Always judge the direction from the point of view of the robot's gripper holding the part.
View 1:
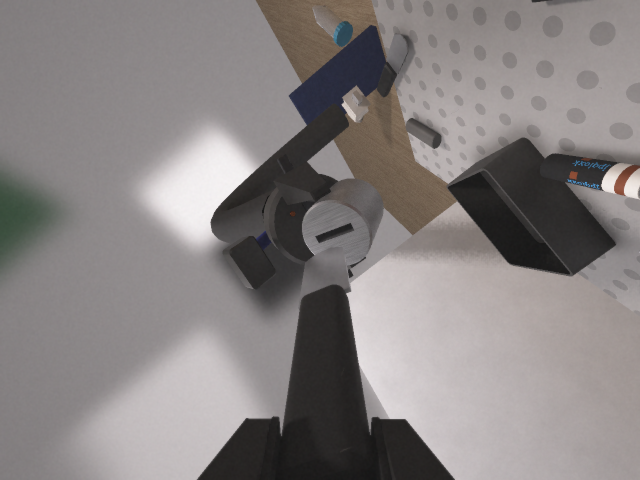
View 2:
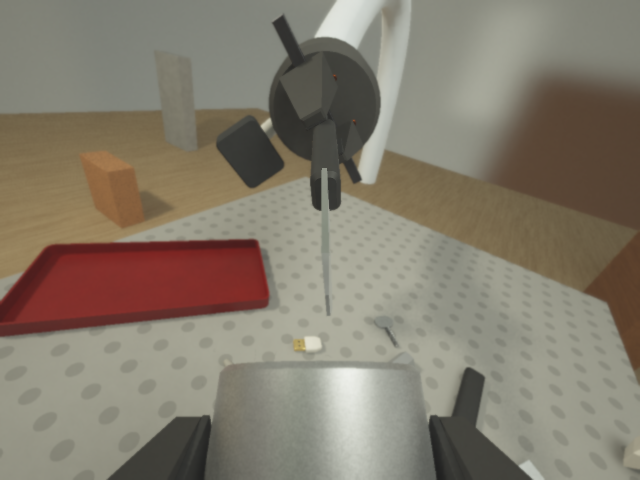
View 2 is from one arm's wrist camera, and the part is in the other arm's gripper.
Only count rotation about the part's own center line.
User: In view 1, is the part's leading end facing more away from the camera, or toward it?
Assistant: away
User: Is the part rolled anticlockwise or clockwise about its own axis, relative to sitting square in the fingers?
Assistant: anticlockwise
